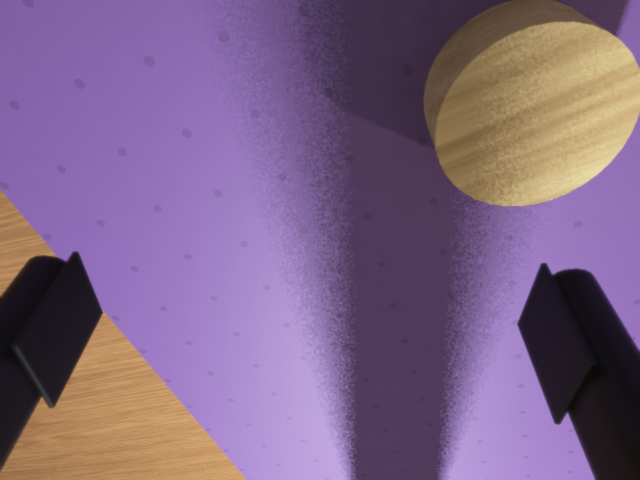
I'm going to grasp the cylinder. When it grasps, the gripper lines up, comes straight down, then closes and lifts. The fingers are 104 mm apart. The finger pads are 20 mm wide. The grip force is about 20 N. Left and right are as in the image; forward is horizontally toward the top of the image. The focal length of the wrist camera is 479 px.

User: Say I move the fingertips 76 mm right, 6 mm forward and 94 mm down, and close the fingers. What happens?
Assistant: It's held firmly, and lifts cleanly.

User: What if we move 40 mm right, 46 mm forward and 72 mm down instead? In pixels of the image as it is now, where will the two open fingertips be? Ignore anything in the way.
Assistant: [277, 5] and [634, 9]

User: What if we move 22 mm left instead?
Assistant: [0, 281] and [432, 292]

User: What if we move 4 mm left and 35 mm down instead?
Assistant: [125, 200] and [476, 208]
